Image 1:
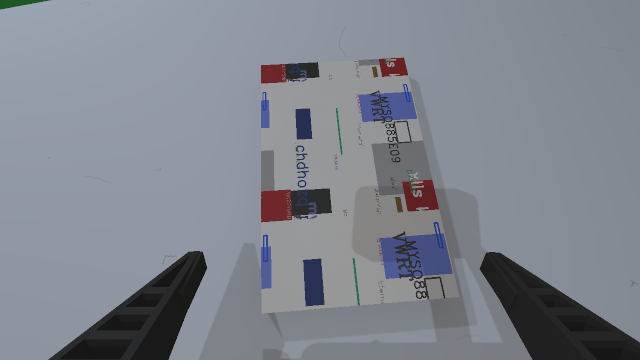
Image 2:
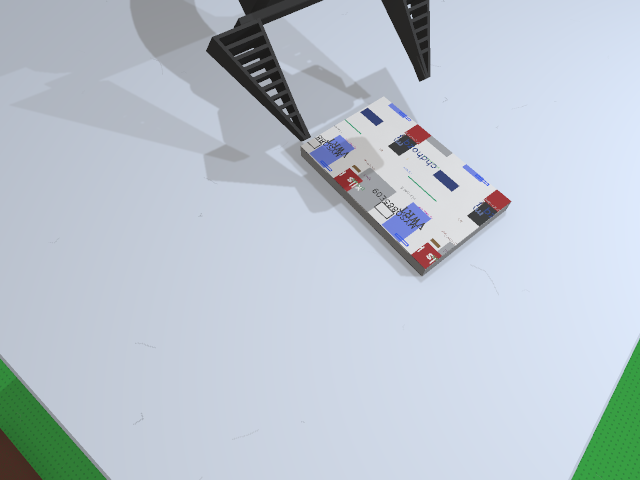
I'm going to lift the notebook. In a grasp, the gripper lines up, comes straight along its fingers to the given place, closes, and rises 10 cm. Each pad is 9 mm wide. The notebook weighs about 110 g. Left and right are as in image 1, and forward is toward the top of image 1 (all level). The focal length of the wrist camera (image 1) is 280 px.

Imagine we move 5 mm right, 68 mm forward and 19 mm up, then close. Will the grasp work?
No.
